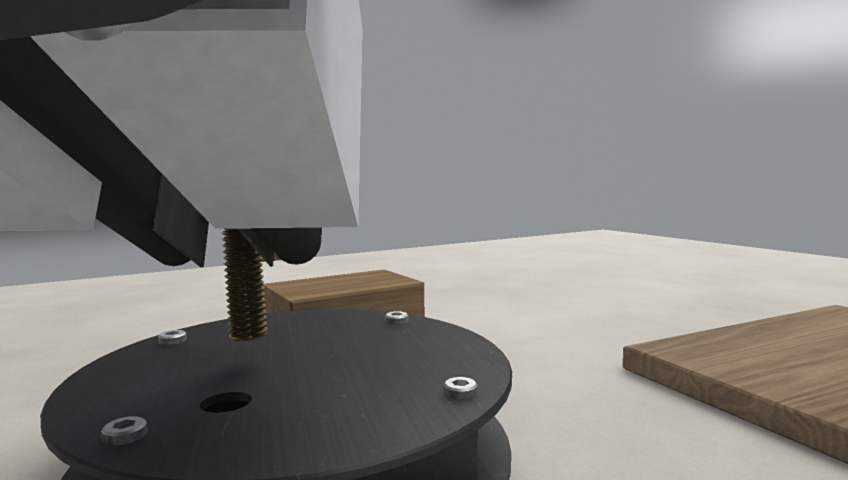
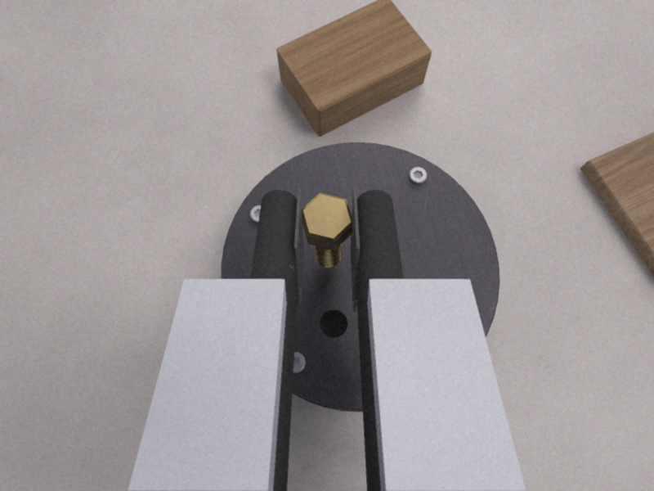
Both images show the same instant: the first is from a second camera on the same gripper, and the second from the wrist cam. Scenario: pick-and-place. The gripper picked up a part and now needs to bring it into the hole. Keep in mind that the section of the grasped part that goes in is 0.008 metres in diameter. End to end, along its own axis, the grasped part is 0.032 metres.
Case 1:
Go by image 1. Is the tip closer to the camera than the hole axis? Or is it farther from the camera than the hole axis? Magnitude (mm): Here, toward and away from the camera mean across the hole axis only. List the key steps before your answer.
Tip at [248, 335], hole at [226, 401]
Gap along the axis ≈ 5.8 mm
Pushed straight in, it lands at [249, 362]
Its miss has a component of 36.0 px farther from the camera
Scale that way ≈ 1.83 px/mm
Offset = 36.0 / 1.83 = 19.7 mm
Final answer: Farther, 19.7 mm

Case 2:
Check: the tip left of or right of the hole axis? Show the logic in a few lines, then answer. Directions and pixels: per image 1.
Tip at [248, 335], hole at [226, 401]
Gap along the axis ≈ 5.8 mm
Pushed straight in, it lands at [249, 362]
Its miss has a component of 25.8 px right
Scale that way ≈ 5.44 px/mm
Offset = 25.8 / 5.44 = 4.7 mm
Final answer: Right
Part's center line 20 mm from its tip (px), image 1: [241, 242]
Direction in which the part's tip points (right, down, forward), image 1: [0.03, 0.99, 0.13]
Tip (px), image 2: [328, 256]
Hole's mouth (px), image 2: [333, 323]
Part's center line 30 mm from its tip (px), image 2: [327, 219]
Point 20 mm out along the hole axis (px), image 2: [334, 310]
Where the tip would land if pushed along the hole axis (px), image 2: [328, 261]
